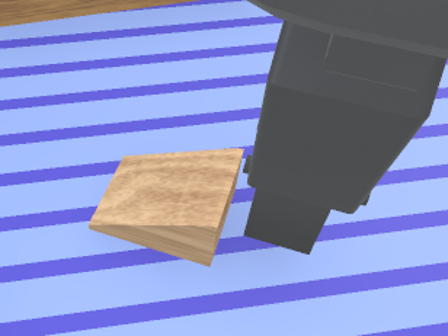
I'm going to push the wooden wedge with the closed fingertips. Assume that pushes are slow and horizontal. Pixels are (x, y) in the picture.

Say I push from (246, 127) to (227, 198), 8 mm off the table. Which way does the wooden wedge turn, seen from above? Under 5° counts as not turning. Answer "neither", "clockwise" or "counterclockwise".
clockwise

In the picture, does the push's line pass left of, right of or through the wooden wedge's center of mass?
Right of it

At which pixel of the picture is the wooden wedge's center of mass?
(180, 201)
